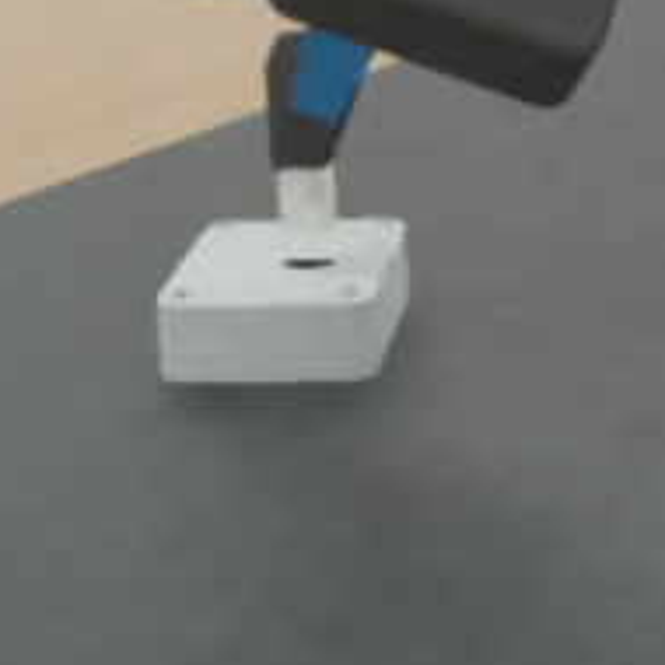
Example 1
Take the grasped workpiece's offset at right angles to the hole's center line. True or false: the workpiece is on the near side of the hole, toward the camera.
True

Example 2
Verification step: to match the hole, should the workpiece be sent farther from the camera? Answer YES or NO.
YES

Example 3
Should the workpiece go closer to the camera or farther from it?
Farther
